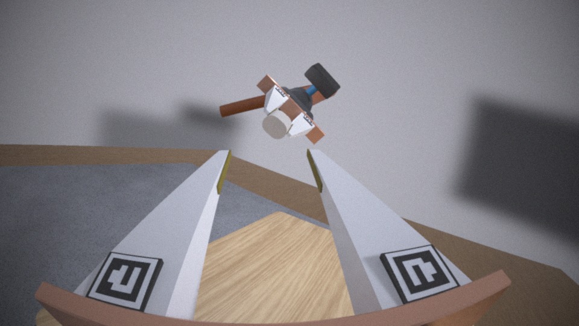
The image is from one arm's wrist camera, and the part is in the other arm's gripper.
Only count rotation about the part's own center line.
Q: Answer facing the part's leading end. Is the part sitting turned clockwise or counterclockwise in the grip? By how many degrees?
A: 4 deg counterclockwise

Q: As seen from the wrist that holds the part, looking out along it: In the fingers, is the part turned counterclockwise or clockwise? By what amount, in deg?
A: 4 deg clockwise
